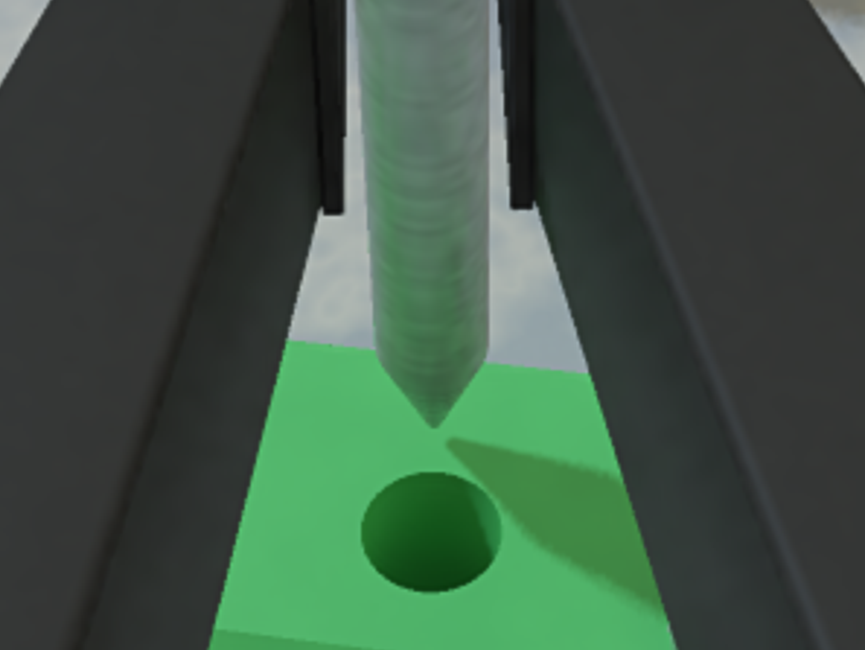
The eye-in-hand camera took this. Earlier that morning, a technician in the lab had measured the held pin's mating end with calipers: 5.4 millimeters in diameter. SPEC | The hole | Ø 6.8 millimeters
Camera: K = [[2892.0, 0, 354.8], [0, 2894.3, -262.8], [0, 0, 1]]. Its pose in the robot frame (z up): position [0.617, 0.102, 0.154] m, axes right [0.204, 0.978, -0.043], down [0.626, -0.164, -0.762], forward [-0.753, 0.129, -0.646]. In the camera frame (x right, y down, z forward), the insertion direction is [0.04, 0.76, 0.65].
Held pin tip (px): [434, 420]
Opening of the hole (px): [431, 531]
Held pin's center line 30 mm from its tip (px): [424, 82]
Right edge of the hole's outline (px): [502, 528]
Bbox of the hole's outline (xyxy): [360, 471, 502, 592]
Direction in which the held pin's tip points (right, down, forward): [0.03, 0.65, 0.76]
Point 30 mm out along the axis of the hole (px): [412, 106]
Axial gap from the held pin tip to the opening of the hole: 1.3 mm
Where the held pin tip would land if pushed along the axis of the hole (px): [434, 436]
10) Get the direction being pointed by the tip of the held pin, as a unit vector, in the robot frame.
[-0.16, 0.03, -0.99]
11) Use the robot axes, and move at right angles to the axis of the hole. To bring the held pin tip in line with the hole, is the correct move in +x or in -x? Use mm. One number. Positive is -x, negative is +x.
-5.3
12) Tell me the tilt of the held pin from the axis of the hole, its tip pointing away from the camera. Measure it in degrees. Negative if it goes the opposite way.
9.5
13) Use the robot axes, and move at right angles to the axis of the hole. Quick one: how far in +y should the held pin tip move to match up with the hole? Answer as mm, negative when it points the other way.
-1.4
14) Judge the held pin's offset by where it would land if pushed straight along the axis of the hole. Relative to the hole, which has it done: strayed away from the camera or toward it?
away
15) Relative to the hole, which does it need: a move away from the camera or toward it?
toward
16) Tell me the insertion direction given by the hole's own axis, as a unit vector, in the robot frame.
[0.00, 0.00, -1.00]
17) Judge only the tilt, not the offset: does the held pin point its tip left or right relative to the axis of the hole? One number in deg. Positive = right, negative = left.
-0.3
